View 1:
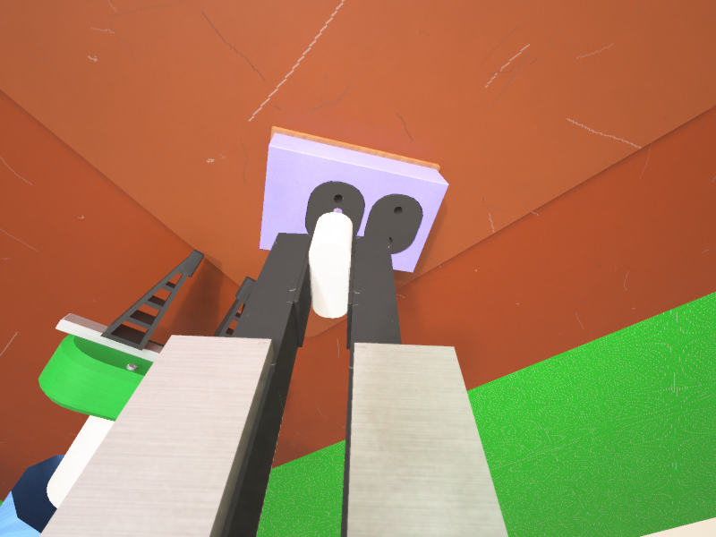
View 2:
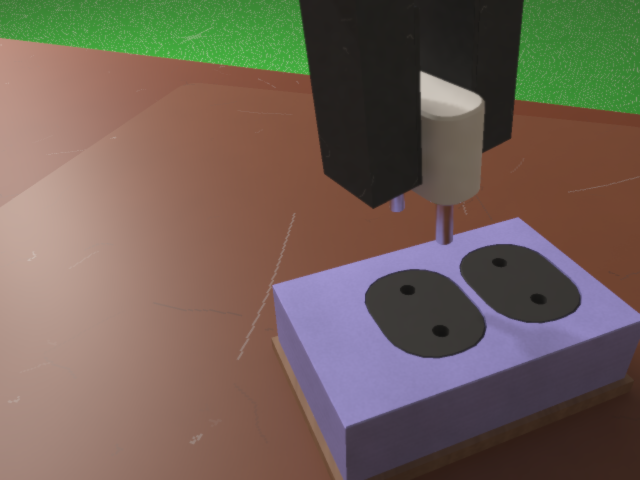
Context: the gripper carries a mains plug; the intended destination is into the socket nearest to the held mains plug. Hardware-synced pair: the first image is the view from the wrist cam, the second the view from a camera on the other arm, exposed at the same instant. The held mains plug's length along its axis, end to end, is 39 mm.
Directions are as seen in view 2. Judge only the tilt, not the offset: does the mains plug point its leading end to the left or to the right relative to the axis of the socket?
Right
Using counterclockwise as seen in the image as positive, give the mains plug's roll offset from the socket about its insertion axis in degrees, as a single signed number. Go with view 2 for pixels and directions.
12
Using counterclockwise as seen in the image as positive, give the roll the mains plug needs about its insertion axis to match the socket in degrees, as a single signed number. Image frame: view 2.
-12
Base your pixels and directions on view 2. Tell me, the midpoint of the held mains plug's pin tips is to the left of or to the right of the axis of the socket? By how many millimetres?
3.0 mm left
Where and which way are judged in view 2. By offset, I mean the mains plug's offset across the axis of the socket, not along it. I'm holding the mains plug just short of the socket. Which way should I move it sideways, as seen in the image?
Right.
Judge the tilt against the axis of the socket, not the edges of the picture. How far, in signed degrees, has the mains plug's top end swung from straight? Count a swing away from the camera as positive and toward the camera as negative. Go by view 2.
-4°
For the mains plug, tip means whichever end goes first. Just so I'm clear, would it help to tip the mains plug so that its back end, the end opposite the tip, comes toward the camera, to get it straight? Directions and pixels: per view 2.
No
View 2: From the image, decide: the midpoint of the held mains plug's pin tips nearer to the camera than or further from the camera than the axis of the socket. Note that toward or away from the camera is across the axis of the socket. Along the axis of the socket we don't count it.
Further
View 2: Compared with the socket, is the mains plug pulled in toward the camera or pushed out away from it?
Pushed out
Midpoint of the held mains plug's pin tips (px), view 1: [337, 231]
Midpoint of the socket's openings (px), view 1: [334, 215]
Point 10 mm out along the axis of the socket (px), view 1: [335, 224]
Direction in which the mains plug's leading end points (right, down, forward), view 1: [0.02, -0.57, 0.82]
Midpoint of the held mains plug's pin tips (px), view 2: [419, 224]
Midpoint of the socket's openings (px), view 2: [423, 309]
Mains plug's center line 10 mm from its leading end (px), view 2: [418, 193]
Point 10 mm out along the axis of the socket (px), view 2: [426, 283]
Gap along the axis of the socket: 26.9 mm
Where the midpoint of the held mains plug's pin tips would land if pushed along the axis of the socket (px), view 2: [414, 299]
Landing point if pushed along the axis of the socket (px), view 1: [336, 206]
